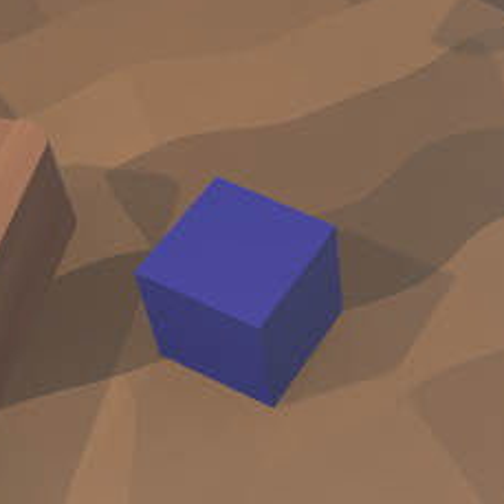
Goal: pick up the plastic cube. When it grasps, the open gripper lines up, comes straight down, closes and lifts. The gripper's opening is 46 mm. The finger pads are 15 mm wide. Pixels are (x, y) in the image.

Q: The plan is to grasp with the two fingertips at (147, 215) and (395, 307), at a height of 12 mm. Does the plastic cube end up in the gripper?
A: Yes.
